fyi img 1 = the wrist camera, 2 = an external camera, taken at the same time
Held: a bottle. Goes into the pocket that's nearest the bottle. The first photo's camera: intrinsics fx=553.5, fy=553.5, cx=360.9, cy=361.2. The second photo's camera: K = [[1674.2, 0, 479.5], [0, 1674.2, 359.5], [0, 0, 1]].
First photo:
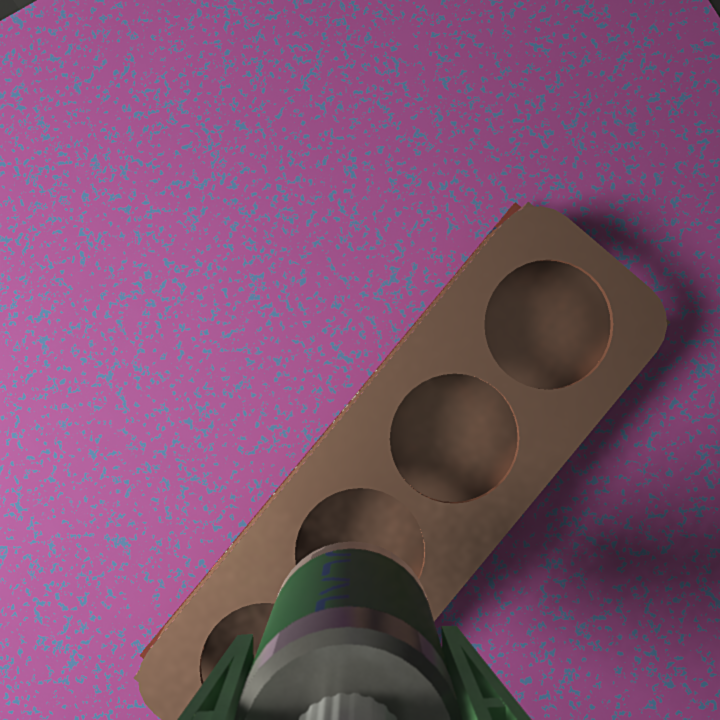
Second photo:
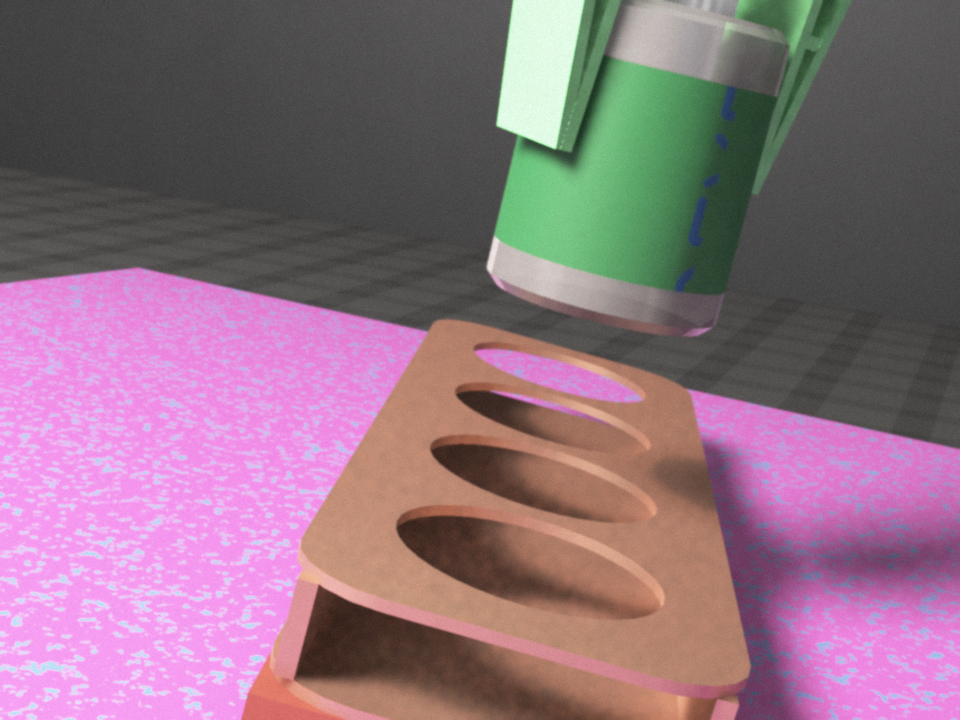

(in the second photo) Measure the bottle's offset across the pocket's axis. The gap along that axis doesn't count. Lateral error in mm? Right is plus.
1 mm

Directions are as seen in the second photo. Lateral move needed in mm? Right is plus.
-1 mm

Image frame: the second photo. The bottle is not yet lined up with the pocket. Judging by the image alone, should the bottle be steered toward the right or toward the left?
Toward the left

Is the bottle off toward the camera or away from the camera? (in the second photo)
toward the camera

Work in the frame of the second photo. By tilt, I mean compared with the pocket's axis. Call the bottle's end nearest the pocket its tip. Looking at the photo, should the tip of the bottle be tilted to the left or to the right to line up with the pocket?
To the left.
